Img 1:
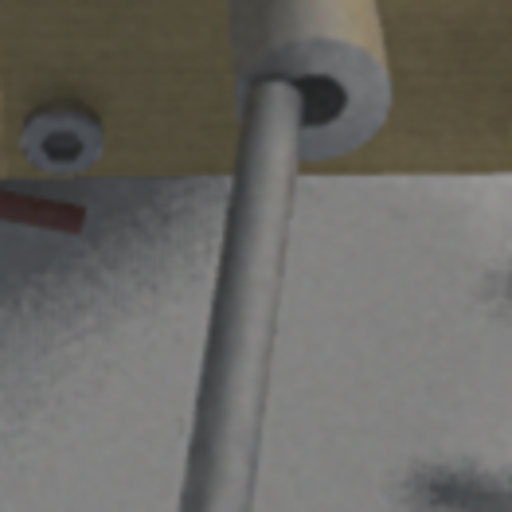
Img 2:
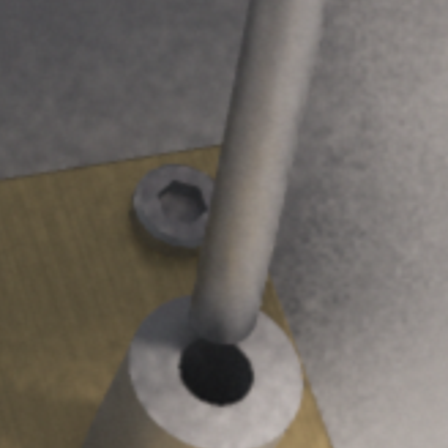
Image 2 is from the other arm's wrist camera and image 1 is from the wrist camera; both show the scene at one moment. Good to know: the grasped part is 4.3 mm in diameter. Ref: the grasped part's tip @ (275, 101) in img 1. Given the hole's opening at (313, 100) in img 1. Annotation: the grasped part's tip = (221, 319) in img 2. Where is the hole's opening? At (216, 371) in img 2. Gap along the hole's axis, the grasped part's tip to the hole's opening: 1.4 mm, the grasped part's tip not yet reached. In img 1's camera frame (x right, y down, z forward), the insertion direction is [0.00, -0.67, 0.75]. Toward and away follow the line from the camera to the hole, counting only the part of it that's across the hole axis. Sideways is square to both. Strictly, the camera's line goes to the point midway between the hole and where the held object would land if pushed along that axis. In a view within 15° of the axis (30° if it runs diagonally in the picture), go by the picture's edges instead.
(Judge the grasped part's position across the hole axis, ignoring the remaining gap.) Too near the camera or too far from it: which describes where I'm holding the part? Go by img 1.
Too near the camera.
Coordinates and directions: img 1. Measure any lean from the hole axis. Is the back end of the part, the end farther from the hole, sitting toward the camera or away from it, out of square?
Away from it
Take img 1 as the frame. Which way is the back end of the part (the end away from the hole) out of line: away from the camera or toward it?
Away from the camera
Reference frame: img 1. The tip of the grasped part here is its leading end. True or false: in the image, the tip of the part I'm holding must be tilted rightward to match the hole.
False
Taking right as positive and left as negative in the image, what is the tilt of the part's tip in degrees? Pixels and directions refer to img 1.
9°
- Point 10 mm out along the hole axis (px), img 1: (324, 189)
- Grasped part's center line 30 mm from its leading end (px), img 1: (227, 427)
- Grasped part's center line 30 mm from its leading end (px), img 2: (285, 18)
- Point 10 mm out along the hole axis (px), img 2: (255, 301)
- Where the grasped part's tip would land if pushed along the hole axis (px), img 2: (216, 329)
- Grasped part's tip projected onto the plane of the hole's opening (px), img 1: (274, 89)
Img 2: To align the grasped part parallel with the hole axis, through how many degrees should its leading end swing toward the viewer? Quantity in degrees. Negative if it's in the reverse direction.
-4
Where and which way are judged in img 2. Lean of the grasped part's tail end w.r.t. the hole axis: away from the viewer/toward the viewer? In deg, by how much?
Away, 4°
